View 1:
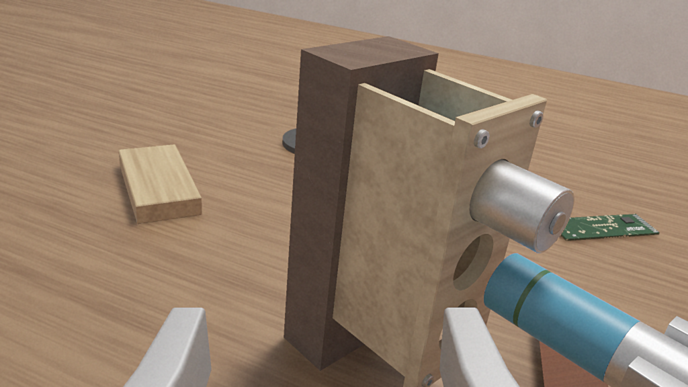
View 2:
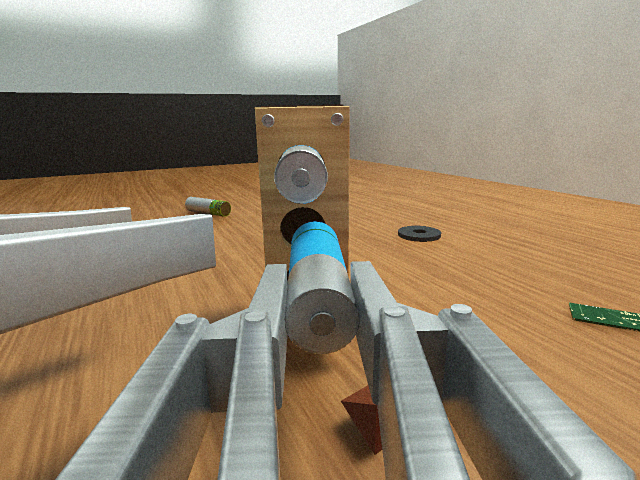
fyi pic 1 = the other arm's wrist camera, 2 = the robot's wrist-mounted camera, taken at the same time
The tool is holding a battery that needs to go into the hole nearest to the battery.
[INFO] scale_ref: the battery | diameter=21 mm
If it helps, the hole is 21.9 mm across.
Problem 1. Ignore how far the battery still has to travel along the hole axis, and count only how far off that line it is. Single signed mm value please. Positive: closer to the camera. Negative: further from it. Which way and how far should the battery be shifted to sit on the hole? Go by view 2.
4.2

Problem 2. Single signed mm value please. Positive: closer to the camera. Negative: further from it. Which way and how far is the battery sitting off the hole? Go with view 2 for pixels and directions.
-4.2

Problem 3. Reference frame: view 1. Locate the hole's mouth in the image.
[473, 262]

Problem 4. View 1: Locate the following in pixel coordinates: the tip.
[501, 280]

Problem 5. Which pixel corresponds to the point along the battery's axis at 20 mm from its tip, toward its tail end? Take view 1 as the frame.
[554, 311]

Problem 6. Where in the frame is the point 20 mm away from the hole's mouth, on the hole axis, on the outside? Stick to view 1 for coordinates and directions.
[524, 292]

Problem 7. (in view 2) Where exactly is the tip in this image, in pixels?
[314, 243]

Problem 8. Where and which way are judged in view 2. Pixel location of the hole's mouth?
[303, 229]

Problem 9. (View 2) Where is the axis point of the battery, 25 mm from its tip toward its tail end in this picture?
[316, 263]

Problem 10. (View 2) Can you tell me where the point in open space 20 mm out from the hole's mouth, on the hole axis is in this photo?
[303, 243]

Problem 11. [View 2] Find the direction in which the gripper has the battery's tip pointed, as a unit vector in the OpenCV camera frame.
[-0.04, -0.30, 0.95]

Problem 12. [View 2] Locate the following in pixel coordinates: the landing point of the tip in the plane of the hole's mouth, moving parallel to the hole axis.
[314, 237]

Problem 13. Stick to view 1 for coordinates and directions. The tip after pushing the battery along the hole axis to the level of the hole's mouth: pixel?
[480, 267]
